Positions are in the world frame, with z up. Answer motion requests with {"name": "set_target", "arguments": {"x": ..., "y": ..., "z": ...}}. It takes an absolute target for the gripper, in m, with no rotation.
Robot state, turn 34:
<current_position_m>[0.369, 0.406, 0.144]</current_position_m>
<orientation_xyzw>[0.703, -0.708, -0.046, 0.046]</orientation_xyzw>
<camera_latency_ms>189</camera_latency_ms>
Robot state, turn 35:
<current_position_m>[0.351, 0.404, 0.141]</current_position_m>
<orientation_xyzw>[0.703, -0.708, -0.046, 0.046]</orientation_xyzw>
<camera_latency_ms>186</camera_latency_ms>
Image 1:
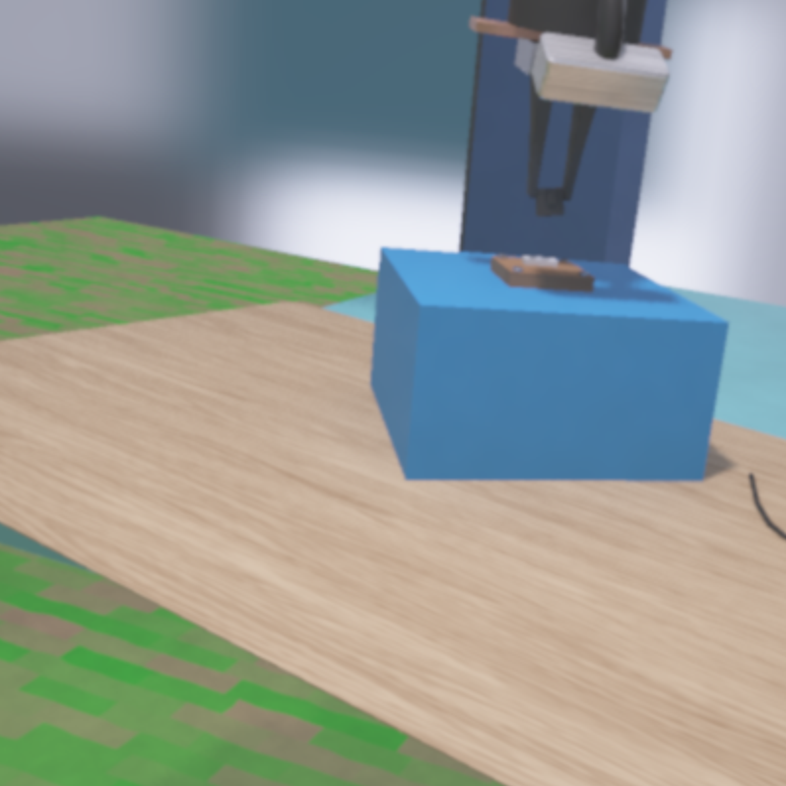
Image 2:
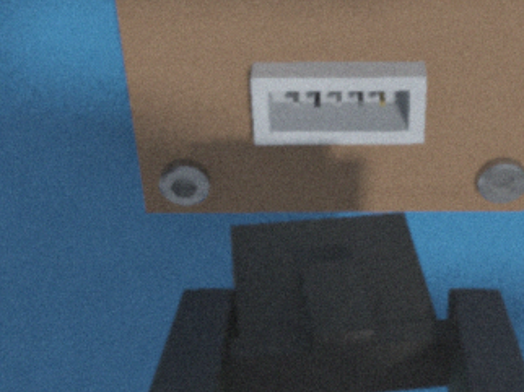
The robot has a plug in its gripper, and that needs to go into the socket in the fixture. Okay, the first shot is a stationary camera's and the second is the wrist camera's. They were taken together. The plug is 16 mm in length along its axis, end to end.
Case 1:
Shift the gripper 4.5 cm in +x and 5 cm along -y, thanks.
{"name": "set_target", "arguments": {"x": 0.396, "y": 0.354, "z": 0.141}}
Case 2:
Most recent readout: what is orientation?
[0.703, -0.708, -0.046, 0.046]
